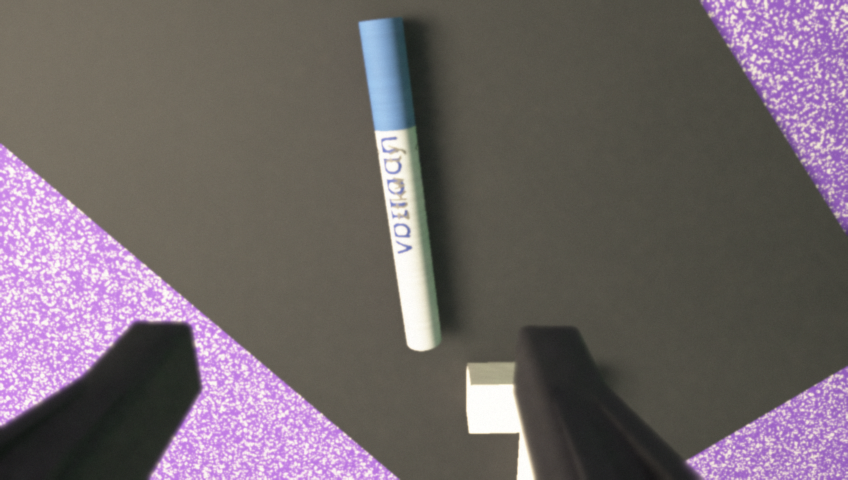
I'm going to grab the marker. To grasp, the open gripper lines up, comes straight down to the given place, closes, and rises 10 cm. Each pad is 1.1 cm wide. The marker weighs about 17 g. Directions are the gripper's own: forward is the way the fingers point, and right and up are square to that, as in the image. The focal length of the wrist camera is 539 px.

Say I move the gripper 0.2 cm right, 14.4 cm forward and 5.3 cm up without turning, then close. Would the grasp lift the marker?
Yes.

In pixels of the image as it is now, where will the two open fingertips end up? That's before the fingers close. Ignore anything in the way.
[332, 15] and [470, 17]

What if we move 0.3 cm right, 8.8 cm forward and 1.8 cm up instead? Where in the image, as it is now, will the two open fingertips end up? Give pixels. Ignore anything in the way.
[311, 138] and [482, 140]

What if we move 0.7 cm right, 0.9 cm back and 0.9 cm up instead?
[214, 339] and [576, 344]
